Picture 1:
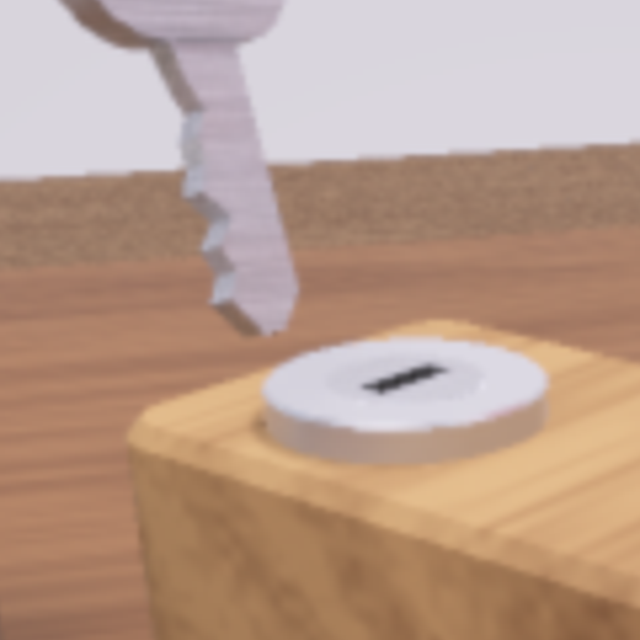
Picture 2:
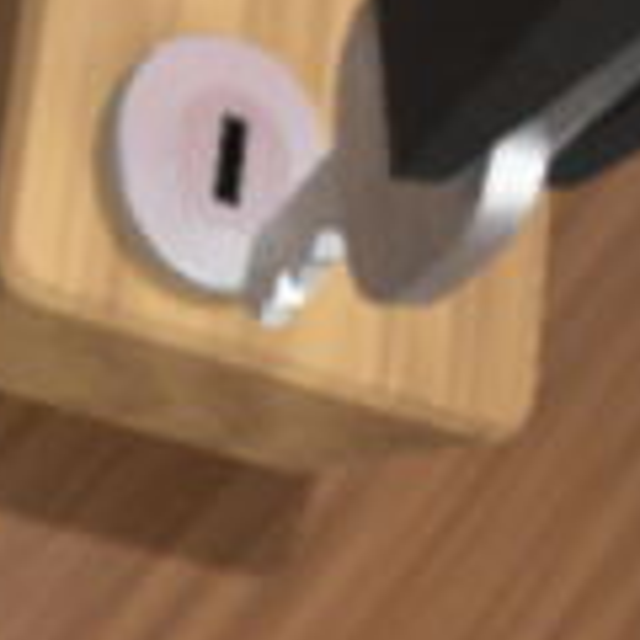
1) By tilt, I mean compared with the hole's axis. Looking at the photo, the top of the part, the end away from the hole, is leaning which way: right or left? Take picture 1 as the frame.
left

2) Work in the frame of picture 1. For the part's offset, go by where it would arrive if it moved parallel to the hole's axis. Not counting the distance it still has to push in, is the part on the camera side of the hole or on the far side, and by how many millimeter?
On the camera side, 10.0 mm.

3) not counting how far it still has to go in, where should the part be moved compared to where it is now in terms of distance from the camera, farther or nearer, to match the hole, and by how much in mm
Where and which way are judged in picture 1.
farther, 10.0 mm

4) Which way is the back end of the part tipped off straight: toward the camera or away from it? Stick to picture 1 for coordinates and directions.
The back end is tipped away from the camera.

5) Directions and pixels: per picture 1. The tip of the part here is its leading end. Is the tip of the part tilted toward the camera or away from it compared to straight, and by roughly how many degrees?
Toward the camera, 19°

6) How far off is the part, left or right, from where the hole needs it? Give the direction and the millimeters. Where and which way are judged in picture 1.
11.8 mm left

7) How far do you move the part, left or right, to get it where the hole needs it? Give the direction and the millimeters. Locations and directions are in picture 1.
11.8 mm right

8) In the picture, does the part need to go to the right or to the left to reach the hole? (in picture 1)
It needs to go to the right.
